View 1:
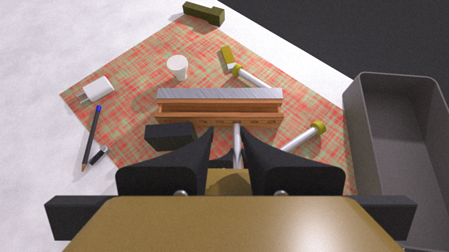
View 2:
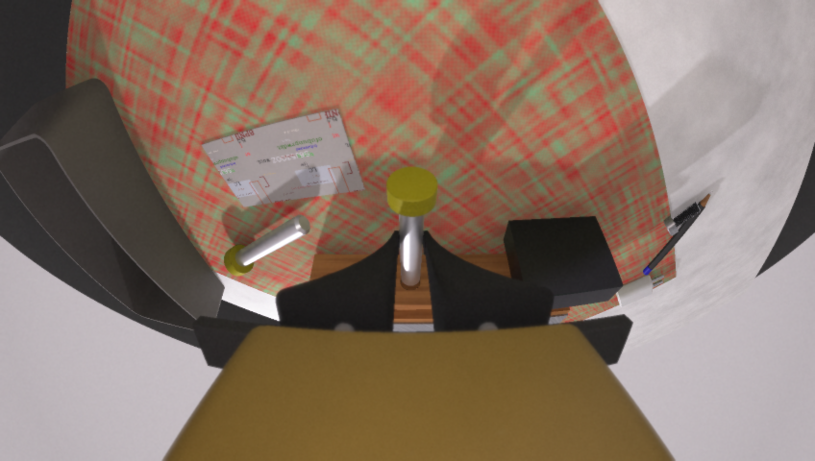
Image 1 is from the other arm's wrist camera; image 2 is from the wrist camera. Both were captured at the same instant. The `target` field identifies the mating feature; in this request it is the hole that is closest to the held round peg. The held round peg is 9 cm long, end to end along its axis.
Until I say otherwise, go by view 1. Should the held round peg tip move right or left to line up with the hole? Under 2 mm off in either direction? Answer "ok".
ok
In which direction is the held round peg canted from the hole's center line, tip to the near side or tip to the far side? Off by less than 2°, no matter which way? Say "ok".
ok
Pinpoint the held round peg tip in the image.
(236, 124)
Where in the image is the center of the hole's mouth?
(236, 122)
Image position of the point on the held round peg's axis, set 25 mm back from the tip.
(236, 138)
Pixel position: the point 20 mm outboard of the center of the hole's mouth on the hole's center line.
(236, 133)
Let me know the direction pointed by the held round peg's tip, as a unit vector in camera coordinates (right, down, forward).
[0.02, -0.90, 0.44]
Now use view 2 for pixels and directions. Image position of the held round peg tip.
(410, 278)
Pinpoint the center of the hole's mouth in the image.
(410, 281)
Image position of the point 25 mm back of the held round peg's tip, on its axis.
(410, 259)
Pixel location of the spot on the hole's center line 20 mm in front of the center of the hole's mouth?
(410, 266)
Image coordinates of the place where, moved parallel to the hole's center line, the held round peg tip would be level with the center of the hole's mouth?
(410, 281)
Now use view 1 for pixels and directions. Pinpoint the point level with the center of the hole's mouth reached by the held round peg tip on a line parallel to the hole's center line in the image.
(236, 122)
